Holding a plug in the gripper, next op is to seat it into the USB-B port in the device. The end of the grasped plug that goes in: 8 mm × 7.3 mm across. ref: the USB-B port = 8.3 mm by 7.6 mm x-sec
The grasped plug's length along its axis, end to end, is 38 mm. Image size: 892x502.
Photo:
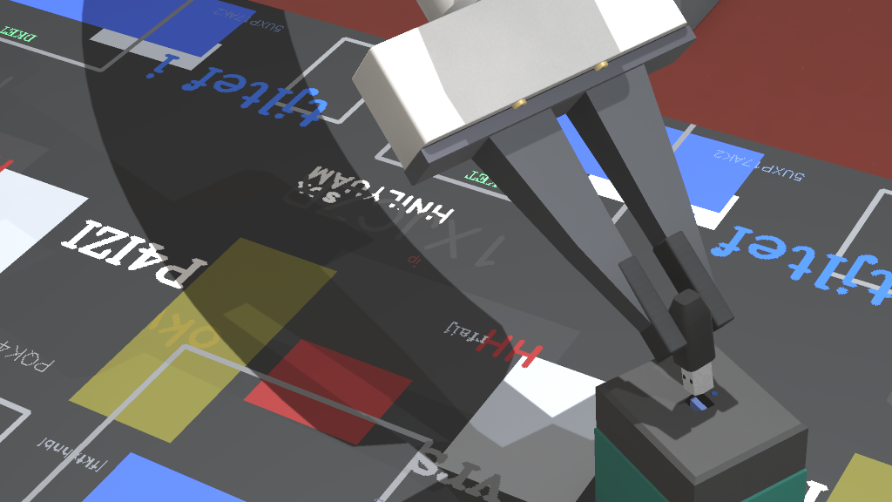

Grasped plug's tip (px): [697, 387]
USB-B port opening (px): [698, 401]
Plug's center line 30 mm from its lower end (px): [689, 316]
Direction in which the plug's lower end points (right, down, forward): [0.17, 0.81, 0.56]
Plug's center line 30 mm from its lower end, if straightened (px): [699, 319]
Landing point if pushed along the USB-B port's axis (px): [697, 400]
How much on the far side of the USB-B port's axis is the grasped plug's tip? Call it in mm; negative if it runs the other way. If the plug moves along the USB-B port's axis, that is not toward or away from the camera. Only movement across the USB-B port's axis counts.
+0.7
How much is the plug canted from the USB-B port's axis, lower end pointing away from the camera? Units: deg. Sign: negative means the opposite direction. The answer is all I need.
-4
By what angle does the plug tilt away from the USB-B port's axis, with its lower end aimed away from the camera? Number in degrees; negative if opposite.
-4
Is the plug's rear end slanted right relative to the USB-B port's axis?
No
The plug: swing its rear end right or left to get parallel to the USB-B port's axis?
Right
